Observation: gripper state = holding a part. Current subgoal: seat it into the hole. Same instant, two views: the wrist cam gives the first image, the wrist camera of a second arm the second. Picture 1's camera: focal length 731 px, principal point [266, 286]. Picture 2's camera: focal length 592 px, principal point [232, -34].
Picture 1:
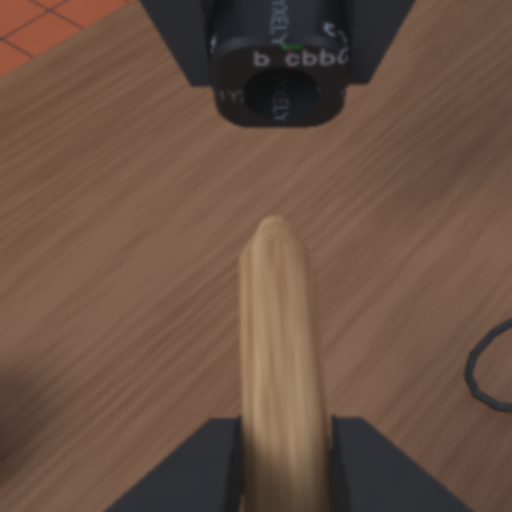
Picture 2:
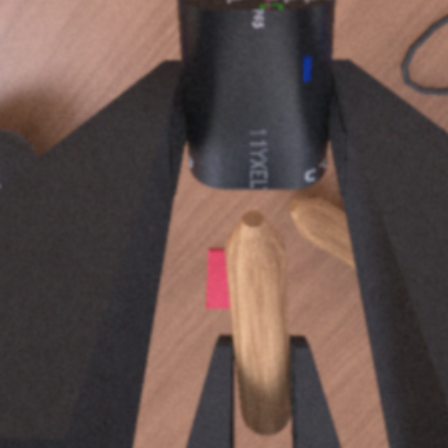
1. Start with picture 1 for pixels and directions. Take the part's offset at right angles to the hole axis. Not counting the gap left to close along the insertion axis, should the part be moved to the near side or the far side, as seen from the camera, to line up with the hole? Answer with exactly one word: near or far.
near
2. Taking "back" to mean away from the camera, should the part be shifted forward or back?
forward
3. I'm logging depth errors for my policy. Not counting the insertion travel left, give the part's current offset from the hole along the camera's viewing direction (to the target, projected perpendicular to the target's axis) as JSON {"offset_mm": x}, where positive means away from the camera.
{"offset_mm": 5}
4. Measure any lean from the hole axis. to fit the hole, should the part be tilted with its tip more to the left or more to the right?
right
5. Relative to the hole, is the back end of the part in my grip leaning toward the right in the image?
Yes
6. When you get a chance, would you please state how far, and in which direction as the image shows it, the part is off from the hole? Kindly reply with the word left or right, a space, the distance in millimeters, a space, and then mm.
left 2 mm
